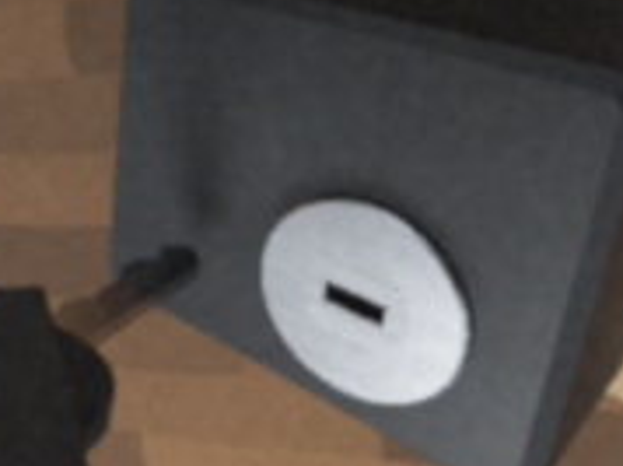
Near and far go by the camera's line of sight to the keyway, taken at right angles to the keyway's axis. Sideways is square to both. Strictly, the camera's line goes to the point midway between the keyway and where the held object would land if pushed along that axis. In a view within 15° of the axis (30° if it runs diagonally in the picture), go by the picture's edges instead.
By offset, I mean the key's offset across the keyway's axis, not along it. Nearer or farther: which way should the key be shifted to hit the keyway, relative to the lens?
Nearer
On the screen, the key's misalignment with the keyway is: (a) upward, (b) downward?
(a) upward
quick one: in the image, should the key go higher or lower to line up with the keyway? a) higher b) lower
b
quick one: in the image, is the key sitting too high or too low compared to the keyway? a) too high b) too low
a
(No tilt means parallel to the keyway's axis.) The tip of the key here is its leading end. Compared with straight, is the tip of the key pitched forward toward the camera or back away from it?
The tip is pitched back away from the camera.
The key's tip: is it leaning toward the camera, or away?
away
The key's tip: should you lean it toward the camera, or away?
toward
